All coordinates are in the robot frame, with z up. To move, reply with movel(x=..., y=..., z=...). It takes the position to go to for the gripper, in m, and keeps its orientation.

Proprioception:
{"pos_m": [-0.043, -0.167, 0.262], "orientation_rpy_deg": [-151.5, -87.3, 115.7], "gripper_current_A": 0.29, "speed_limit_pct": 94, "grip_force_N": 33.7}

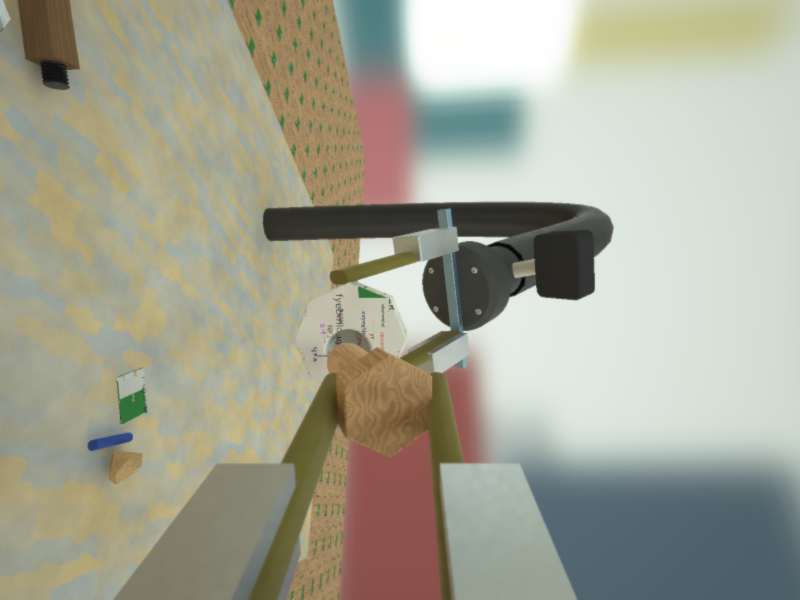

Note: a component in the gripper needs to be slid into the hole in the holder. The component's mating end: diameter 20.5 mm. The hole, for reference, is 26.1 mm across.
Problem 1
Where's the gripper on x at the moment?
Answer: -0.043
